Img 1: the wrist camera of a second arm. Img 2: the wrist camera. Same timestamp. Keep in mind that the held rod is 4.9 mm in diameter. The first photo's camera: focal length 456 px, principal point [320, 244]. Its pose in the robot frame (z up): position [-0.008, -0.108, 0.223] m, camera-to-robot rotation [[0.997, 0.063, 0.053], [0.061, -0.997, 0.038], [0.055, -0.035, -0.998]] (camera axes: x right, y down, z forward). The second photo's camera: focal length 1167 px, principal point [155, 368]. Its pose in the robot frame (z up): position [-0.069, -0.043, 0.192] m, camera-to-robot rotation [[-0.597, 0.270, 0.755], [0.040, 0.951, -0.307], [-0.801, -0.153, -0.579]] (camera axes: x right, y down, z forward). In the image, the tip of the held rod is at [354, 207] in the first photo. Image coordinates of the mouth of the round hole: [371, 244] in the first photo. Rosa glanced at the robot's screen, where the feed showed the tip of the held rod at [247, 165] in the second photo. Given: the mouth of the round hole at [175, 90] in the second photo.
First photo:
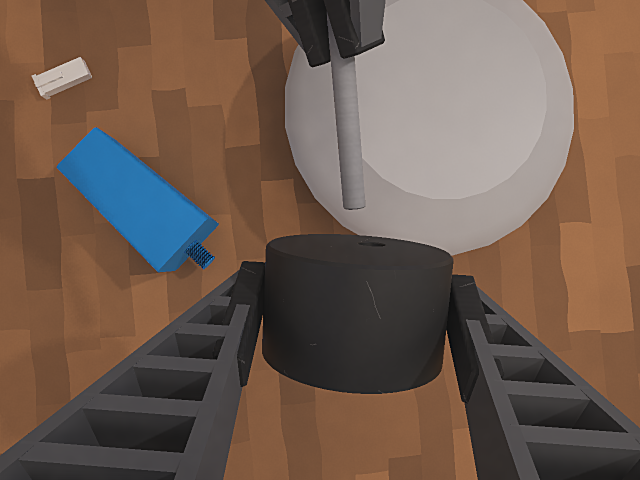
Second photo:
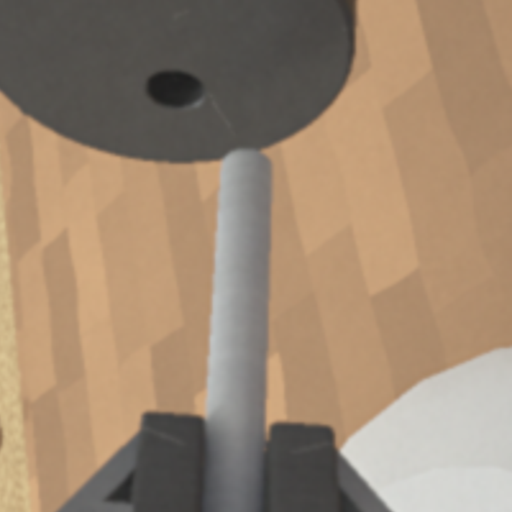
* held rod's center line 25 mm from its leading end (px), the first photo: [345, 88]
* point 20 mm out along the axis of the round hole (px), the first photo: [378, 145]
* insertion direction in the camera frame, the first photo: [-0.06, 0.99, 0.16]
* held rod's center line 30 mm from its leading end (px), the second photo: [235, 433]
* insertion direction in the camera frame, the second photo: [0.11, -0.90, 0.42]
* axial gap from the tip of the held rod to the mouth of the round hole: 0.007 m
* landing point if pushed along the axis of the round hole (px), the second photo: [252, 108]
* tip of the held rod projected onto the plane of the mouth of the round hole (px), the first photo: [352, 238]

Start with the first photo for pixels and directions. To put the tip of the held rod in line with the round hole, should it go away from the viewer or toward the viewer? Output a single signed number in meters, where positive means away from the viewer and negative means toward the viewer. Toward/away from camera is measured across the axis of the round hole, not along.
-0.007

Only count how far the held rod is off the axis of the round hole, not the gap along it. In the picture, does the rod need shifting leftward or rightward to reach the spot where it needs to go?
It needs shifting rightward.

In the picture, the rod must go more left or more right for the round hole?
More right

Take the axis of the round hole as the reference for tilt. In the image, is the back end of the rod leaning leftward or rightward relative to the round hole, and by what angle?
Leftward, 8°

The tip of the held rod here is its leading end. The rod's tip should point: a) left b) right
a

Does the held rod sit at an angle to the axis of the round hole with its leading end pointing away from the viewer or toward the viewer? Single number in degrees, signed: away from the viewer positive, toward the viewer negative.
6
